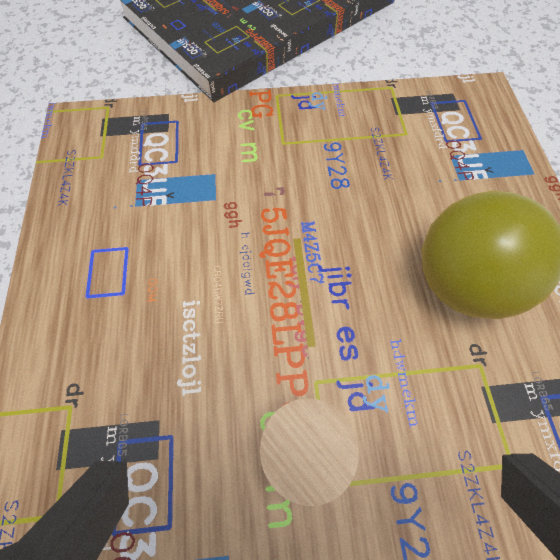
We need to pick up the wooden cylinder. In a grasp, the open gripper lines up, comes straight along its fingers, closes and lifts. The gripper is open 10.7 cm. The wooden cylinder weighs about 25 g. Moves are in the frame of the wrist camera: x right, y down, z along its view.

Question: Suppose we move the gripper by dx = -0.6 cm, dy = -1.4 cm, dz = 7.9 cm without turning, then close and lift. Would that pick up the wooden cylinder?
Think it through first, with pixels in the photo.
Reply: Open fingertips: (179, 369) and (397, 365)
Their height above the table: 1.9 cm
Way in: clear.
Between the pads: nothing. They close 0.2 cm to the side of it.
Answer: No

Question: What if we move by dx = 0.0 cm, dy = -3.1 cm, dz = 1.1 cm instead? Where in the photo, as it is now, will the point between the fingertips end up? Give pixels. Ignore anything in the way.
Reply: (311, 363)

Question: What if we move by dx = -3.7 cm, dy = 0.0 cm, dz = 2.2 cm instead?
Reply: (201, 446)
